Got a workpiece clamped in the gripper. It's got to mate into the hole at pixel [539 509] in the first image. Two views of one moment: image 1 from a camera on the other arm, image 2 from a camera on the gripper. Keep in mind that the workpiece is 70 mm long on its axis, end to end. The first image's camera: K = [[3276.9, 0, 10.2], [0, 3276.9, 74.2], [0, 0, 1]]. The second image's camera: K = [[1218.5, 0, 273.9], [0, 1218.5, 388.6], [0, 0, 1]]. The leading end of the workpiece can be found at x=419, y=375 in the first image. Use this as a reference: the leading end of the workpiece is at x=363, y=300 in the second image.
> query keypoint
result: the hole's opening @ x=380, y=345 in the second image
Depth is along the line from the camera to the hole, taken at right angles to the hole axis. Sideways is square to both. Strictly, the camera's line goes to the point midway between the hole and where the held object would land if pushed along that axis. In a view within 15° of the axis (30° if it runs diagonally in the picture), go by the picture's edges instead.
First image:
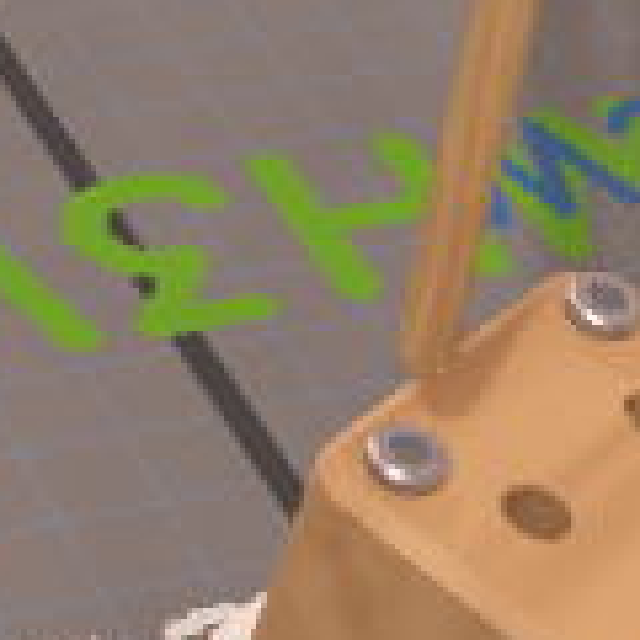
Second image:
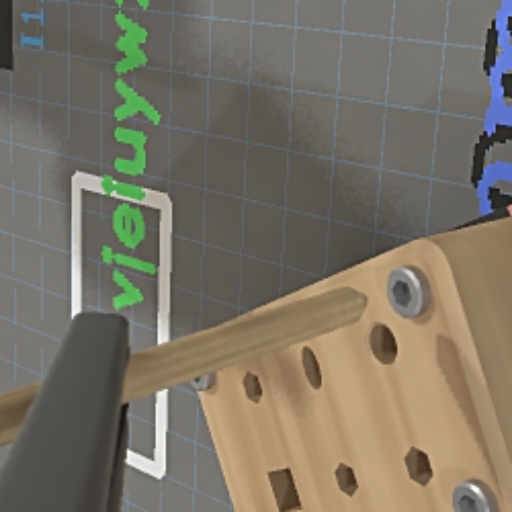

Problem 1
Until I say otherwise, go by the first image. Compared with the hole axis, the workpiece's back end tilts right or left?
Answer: left
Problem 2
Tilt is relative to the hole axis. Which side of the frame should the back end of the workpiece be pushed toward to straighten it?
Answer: Right
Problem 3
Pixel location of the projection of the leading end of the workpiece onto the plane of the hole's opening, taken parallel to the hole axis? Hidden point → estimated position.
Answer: x=386, y=458
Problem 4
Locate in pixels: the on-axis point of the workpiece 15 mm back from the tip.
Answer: x=460, y=197
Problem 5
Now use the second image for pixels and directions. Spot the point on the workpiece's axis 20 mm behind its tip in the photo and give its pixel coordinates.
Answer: x=233, y=343
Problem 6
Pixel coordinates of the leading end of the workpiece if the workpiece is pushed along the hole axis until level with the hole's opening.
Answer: x=419, y=284
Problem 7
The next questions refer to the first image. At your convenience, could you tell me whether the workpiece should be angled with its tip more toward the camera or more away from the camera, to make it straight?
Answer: Away
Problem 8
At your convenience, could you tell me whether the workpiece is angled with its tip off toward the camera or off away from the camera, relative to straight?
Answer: Toward
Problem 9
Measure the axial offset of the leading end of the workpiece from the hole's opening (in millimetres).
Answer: 8
